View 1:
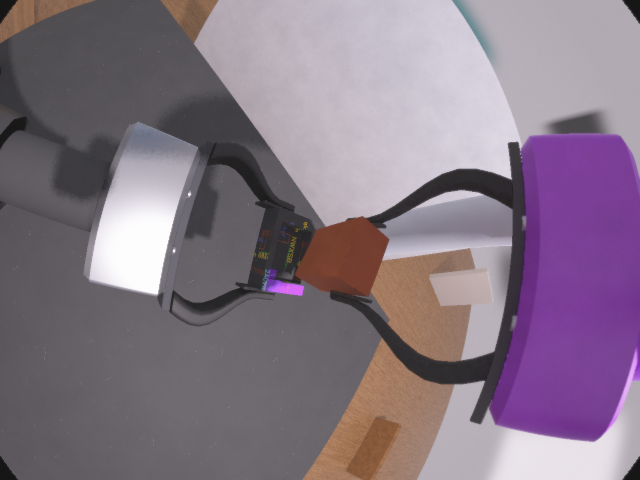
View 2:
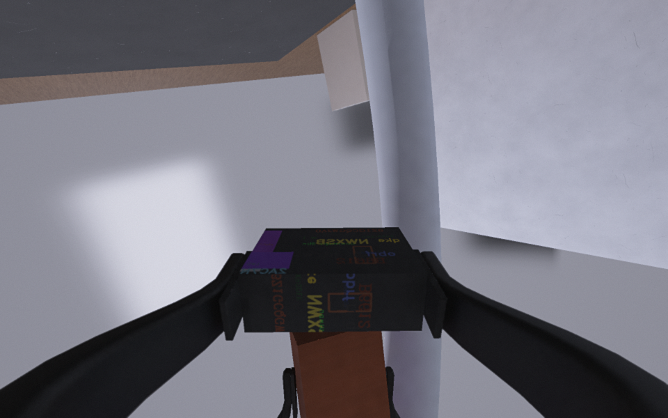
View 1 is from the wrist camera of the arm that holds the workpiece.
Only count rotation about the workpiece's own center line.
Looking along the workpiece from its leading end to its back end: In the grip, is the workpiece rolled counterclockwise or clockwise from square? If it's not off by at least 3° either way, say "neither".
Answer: counterclockwise
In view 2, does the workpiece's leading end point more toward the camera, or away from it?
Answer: toward
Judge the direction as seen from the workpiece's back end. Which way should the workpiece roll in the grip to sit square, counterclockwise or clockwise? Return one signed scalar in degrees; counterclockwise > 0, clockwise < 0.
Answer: +18
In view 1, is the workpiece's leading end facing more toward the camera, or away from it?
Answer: away
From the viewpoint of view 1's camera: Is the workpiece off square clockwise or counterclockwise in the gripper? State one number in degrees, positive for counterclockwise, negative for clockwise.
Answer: -18
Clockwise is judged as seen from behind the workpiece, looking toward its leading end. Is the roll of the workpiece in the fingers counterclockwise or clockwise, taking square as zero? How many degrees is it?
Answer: 18° clockwise
